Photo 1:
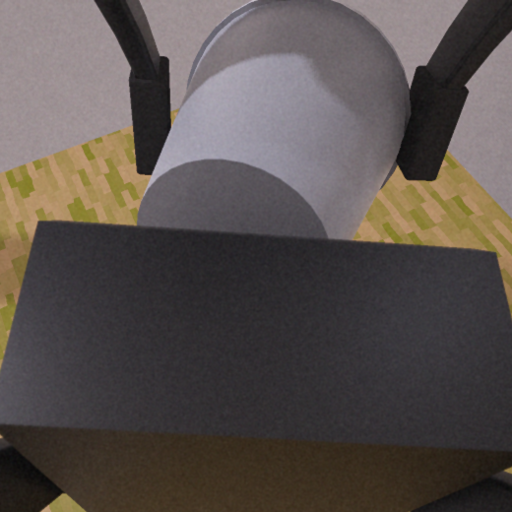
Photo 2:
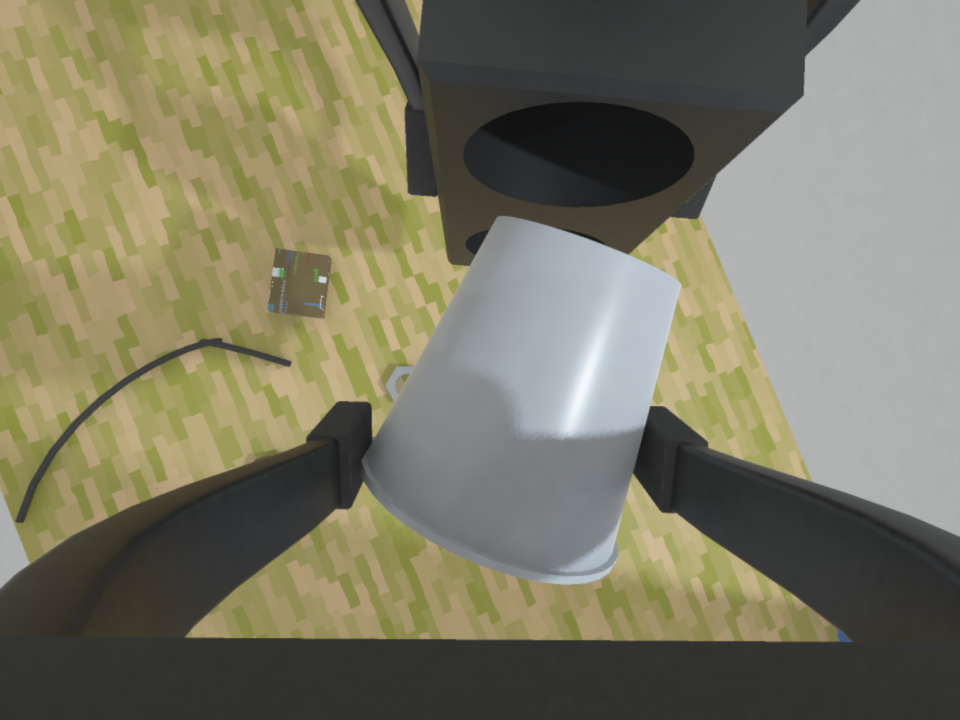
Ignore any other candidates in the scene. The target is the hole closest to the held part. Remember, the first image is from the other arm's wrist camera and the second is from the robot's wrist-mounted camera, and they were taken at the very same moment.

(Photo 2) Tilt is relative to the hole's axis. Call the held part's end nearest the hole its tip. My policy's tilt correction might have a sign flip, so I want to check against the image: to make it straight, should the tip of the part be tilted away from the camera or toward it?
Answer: The tip should be tilted away from the camera.
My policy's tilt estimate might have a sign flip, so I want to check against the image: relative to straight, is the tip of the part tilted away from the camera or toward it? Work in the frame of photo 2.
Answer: The tip is tilted toward the camera.
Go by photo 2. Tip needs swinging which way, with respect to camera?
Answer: Away from the camera.
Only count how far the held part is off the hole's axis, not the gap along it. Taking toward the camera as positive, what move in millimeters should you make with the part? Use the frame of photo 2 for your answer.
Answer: 5 mm
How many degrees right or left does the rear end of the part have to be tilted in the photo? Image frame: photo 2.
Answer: 18° right.
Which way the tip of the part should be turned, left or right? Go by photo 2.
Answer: It should be turned to the left.
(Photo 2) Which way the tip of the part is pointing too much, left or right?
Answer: It points too much to the right.
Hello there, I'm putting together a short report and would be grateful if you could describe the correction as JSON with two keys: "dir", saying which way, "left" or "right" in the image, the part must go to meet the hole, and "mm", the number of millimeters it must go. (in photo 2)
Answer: {"dir": "left", "mm": 4}
